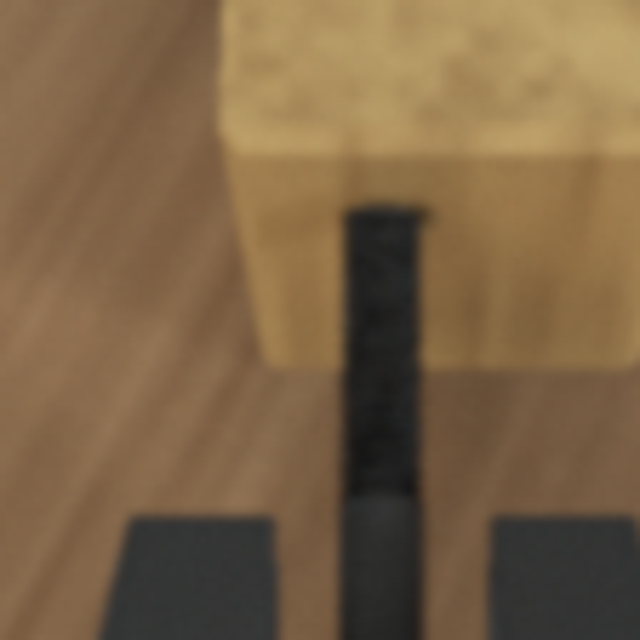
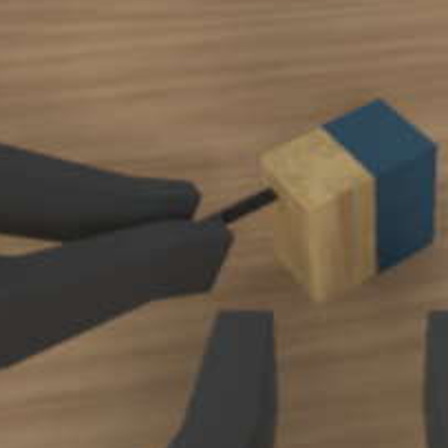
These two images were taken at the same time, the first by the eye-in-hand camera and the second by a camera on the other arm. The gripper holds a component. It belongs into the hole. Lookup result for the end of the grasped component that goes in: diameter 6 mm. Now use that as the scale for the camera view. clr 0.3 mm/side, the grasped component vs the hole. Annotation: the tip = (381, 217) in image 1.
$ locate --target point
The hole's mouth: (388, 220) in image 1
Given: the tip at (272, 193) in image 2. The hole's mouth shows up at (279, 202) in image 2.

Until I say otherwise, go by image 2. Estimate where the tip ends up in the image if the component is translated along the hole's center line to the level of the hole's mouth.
(277, 191)
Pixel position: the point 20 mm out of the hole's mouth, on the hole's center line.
(229, 226)
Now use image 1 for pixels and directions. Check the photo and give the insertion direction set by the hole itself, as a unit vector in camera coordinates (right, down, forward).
[0.00, -0.87, 0.49]
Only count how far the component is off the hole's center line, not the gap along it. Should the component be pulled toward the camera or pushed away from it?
pushed
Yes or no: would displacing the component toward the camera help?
No
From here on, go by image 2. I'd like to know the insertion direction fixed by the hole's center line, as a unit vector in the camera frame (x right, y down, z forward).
[0.82, -0.36, 0.44]
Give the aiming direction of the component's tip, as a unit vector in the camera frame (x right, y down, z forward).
[0.82, -0.36, 0.44]
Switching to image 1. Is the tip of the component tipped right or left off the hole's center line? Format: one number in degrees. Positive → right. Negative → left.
0.0
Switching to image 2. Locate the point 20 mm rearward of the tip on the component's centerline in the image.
(222, 218)
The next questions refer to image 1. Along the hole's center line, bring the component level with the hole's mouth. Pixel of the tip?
(381, 194)
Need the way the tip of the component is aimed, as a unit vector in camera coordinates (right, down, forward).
[0.00, -0.87, 0.49]
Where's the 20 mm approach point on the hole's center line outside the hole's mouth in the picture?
(388, 490)
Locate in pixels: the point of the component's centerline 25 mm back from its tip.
(381, 572)
